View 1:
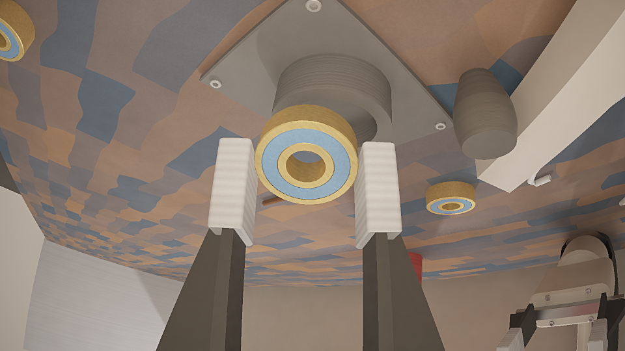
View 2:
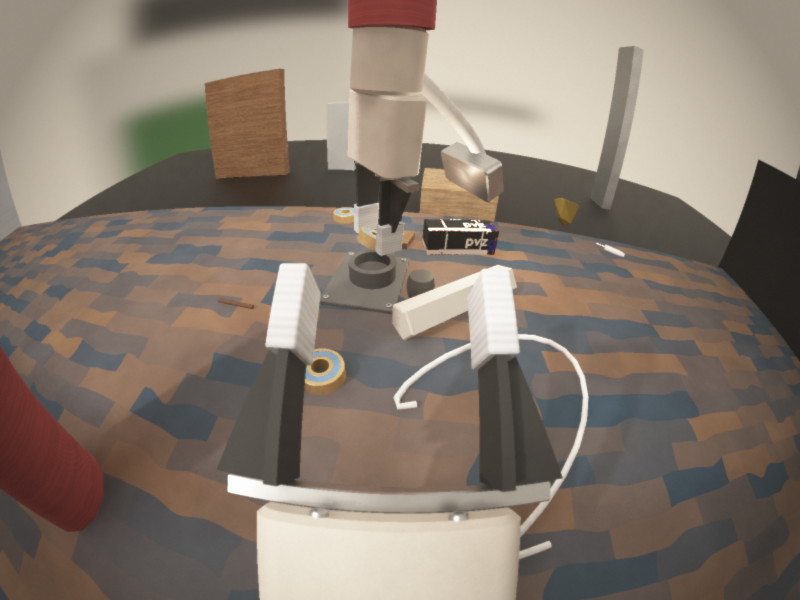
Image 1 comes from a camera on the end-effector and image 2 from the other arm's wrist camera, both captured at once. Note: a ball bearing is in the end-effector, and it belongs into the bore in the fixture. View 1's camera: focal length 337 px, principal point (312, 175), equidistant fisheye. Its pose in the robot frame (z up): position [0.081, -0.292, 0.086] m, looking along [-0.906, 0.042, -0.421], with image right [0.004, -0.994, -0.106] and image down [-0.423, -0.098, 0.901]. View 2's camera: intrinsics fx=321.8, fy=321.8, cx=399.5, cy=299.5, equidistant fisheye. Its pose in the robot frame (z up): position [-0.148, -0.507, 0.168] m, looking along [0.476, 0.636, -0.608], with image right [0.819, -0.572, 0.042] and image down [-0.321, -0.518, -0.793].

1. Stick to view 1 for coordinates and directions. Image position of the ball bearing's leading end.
(308, 147)

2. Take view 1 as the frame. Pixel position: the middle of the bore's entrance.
(331, 127)

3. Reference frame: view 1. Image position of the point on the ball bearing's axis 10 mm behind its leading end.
(305, 166)

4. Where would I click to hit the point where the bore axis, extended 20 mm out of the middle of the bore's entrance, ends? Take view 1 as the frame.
(326, 178)

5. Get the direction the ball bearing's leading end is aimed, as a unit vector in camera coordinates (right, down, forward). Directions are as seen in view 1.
[0.07, -0.63, 0.78]

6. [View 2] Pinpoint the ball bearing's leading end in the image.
(373, 245)

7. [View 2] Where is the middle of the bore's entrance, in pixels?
(372, 260)

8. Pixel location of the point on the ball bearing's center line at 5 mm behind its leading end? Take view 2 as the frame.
(375, 240)

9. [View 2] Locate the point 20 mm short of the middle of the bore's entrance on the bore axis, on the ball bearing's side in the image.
(372, 241)

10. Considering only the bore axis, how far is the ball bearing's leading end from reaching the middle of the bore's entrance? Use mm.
11.8 mm

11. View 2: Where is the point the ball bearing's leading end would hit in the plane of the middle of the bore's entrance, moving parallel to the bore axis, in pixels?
(373, 256)

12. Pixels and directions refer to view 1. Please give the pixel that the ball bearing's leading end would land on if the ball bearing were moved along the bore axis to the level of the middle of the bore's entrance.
(312, 118)

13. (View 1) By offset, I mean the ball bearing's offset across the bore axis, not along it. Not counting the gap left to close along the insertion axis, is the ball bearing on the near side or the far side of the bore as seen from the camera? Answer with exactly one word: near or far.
near

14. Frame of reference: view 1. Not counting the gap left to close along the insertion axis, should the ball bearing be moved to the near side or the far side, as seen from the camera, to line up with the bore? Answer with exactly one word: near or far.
far

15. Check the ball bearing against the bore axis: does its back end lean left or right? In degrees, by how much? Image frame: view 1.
1° right

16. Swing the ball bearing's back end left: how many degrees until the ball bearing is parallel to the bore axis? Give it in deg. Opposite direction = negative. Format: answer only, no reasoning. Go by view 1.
1

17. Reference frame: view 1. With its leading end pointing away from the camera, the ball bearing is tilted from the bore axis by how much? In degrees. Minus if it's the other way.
26

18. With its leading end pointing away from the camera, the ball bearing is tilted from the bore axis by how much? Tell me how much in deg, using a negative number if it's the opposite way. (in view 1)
26

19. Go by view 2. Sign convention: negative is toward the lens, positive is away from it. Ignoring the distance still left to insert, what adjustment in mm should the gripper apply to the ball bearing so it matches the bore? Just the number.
-8.3

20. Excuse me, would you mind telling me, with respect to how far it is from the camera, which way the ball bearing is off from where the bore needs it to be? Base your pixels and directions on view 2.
Too far from the camera

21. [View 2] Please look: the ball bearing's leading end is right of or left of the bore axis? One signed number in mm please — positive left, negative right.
-0.7

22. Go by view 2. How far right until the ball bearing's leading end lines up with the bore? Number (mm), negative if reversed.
-0.7
